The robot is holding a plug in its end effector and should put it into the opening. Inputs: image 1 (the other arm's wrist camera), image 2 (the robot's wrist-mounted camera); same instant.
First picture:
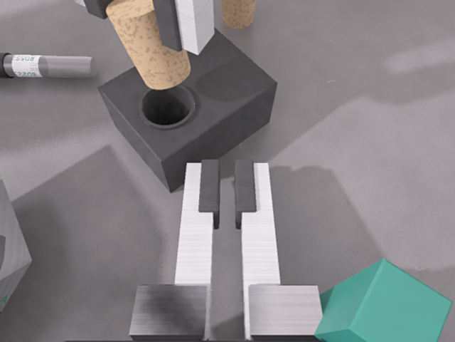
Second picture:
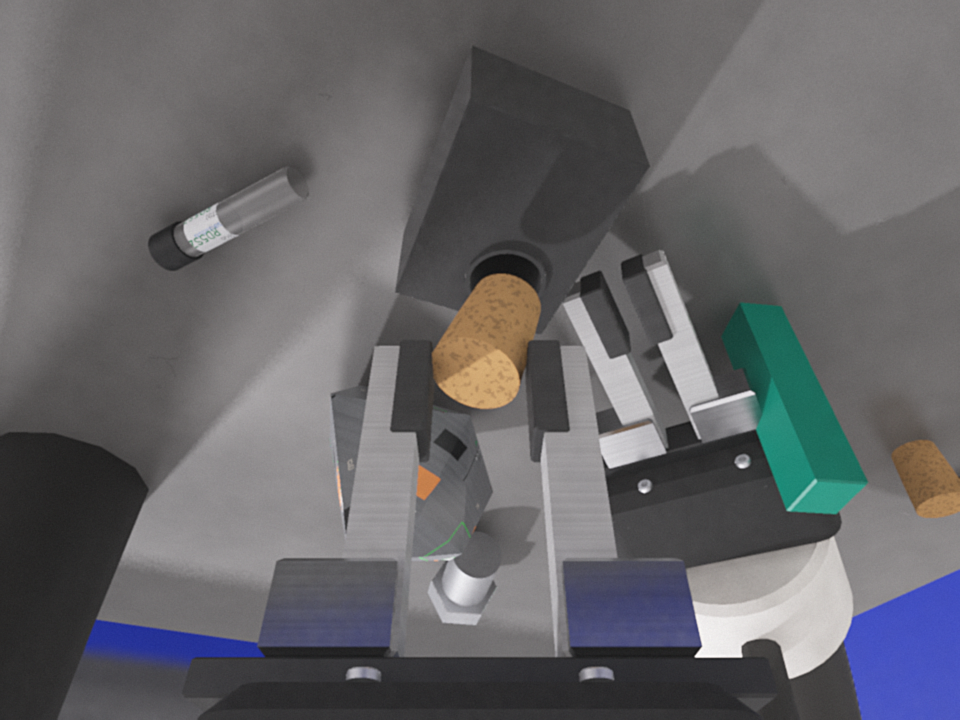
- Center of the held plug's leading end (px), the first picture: (167, 73)
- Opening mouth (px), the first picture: (166, 104)
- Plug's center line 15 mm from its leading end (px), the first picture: (153, 39)
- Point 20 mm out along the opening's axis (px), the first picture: (159, 71)
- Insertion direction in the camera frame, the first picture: [-0.02, 0.45, 0.89]
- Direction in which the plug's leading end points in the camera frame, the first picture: [0.20, 0.62, 0.76]
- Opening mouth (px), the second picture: (505, 283)
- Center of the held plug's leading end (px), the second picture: (506, 303)
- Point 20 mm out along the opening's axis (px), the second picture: (507, 331)
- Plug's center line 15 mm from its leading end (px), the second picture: (490, 337)
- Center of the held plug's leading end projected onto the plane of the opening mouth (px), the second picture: (505, 270)
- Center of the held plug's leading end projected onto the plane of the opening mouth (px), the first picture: (172, 96)

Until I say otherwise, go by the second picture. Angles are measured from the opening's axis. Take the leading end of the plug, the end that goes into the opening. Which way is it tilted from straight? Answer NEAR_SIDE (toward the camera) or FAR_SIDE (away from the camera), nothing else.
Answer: FAR_SIDE

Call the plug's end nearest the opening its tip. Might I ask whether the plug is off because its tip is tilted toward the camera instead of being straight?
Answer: No

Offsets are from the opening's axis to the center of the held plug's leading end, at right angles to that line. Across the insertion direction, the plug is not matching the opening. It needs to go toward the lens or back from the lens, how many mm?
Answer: Back from the lens, 4.6 mm.

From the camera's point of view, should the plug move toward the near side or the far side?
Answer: Toward the far side.

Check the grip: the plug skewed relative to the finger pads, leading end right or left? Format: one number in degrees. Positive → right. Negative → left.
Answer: 17
